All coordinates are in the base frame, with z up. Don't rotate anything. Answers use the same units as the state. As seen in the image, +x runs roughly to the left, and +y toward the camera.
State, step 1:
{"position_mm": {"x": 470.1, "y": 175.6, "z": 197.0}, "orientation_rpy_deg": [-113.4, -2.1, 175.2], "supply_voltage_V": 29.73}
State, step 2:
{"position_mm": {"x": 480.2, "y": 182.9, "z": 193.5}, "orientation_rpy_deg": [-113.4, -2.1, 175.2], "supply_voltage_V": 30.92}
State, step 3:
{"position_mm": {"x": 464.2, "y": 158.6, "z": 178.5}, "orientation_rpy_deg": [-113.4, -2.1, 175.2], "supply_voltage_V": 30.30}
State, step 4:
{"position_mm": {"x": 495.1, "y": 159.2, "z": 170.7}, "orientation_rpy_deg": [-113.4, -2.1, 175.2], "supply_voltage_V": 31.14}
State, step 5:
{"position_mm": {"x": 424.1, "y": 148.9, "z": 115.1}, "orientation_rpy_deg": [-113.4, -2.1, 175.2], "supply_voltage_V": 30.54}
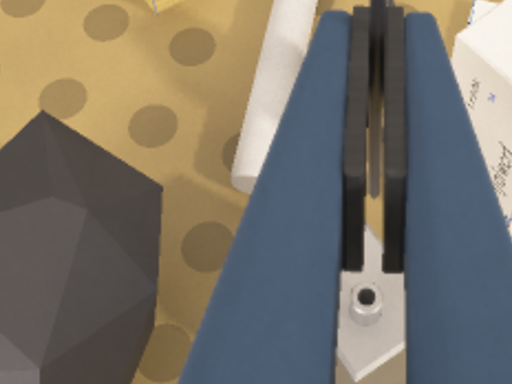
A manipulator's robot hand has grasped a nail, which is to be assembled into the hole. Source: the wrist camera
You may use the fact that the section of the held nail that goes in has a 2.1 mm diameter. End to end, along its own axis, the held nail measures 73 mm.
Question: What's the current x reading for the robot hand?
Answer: 424.1 mm

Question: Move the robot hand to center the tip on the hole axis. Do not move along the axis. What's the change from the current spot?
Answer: {"x": 0.0, "y": 2.9, "z": 0.0}
